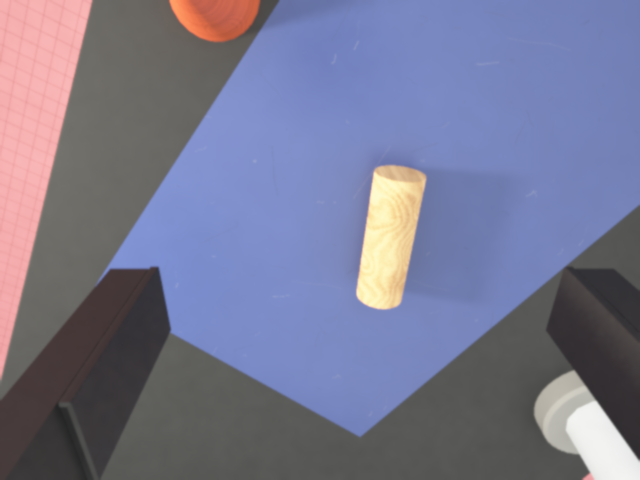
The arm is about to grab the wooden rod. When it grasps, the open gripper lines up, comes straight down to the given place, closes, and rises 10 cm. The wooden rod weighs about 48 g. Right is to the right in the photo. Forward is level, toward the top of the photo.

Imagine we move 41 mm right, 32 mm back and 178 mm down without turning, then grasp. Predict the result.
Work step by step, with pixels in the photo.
Open fingertips: (322, 182) and (475, 182)
Their height above the table: 14 mm
Way in: clear.
The fingers overlap it by 19 mm from their tips.
Width at the pads: 34 mm
Once gripped, the pads press on it head-on.
Weight: about 48 g
Center of mass: (388, 238), 41 mm horizontally from the middle of where it's gripped
The pads can hold that.
Answer: It's held firmly, and lifts cleanly.

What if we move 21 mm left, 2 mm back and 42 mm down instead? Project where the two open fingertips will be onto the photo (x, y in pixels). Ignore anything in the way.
(145, 234) and (433, 234)

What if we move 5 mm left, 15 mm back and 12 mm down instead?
(168, 318) and (503, 318)

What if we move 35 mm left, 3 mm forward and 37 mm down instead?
(94, 226) and (397, 226)

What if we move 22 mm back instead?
(178, 362) and (534, 362)
